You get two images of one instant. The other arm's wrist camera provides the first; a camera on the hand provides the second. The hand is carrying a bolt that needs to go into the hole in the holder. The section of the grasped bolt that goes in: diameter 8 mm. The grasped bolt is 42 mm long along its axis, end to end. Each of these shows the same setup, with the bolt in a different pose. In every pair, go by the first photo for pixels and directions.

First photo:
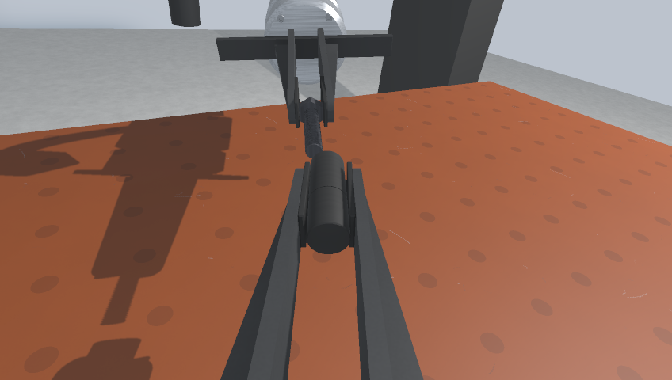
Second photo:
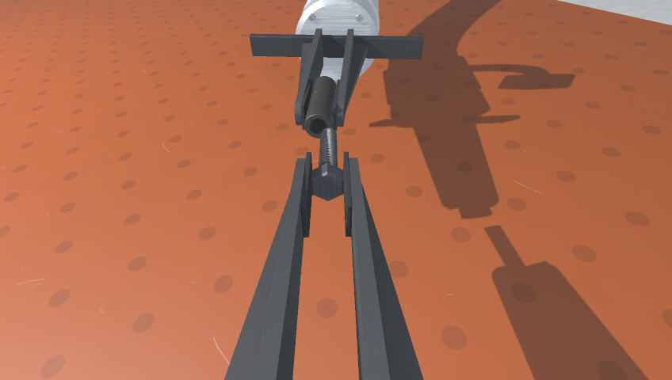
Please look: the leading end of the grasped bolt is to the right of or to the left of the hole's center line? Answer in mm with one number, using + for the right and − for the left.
-5.7
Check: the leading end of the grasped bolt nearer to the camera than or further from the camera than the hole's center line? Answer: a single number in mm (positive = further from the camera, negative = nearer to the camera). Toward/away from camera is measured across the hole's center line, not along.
-1.0
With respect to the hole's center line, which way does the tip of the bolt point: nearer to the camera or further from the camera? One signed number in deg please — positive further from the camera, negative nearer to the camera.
3.7
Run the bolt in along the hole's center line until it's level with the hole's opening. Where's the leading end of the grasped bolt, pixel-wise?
(313, 162)

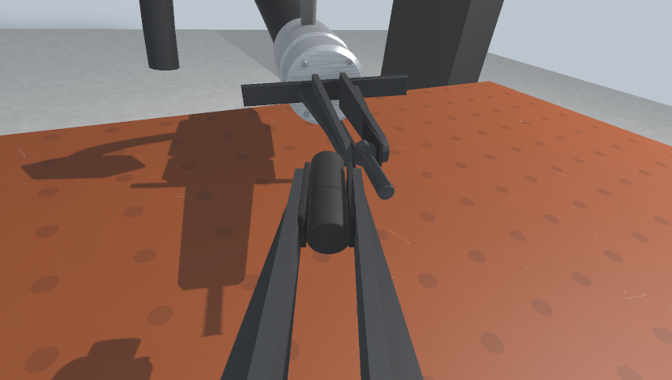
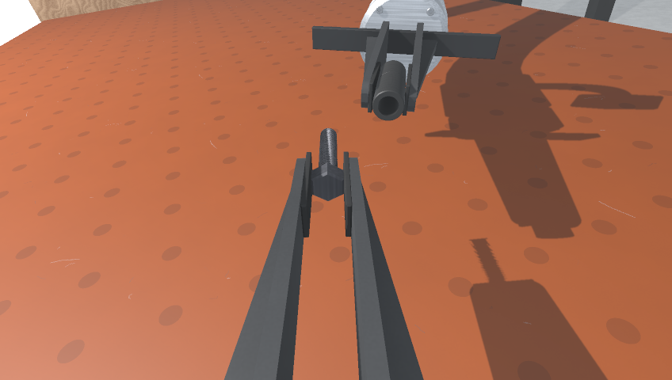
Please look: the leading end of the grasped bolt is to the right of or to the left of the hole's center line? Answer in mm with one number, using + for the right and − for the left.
23.9
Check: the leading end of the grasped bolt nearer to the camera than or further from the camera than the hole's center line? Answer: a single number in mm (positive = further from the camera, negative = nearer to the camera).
20.1
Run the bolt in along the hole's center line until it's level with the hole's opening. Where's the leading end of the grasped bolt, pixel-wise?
(386, 194)

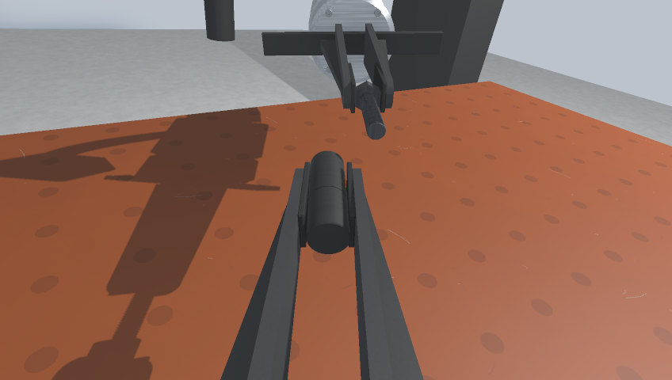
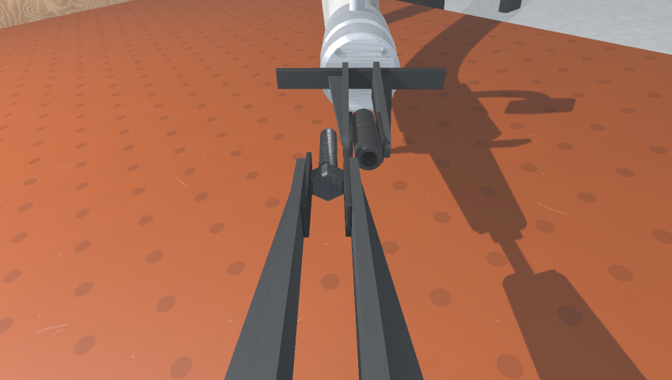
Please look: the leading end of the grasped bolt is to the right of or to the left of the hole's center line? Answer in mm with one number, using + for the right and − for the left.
22.0
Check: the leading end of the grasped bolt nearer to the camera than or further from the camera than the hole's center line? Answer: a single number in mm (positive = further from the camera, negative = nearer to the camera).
-11.6
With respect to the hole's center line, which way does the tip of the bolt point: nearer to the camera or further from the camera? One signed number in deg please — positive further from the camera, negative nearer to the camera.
0.0
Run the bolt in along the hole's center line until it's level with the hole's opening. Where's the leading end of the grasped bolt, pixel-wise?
(376, 132)

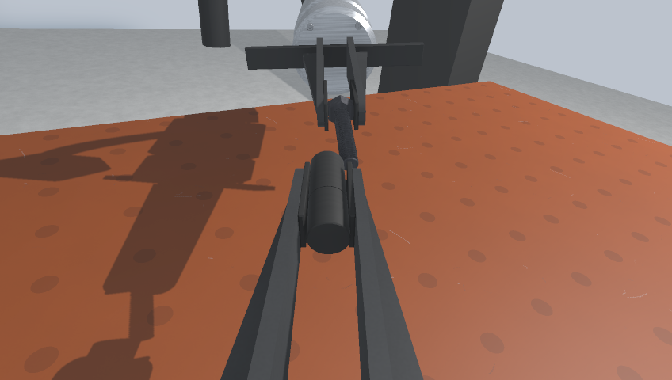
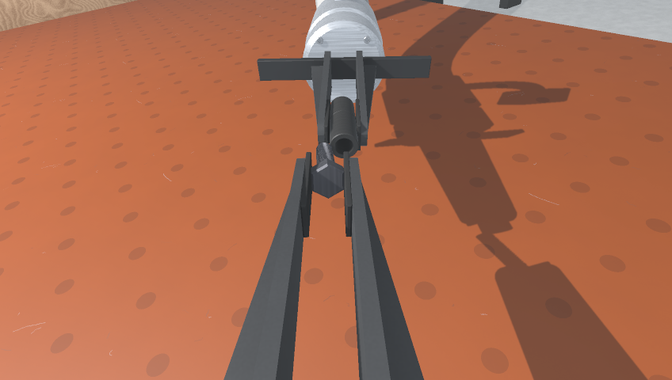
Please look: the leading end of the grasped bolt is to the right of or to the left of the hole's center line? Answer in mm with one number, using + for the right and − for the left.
9.6
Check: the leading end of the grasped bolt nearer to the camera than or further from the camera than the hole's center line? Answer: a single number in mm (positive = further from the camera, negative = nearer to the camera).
1.6
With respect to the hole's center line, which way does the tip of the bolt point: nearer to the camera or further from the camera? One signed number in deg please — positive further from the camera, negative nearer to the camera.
14.3
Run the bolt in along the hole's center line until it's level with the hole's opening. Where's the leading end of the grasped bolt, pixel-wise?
(350, 166)

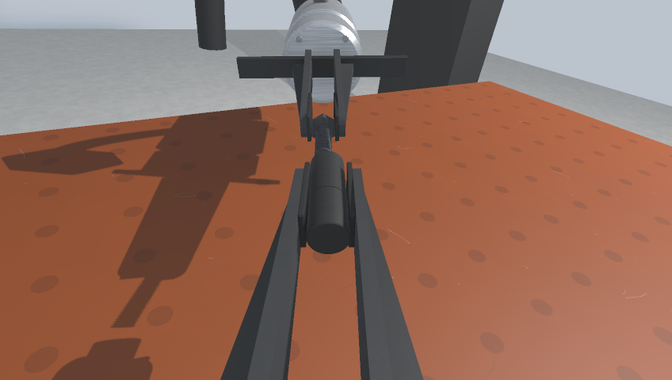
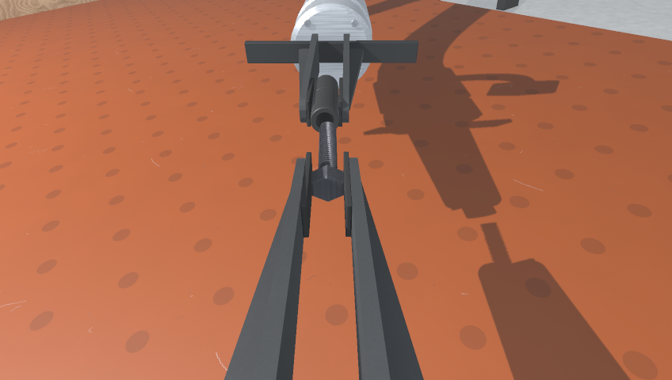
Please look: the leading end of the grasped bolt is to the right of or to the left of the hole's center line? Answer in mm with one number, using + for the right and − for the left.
-1.5
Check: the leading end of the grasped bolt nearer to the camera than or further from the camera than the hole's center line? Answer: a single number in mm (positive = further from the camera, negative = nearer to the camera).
0.1
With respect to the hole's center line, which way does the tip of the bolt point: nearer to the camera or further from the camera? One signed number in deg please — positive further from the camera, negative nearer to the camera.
-6.9
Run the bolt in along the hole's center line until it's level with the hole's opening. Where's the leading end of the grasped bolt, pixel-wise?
(323, 165)
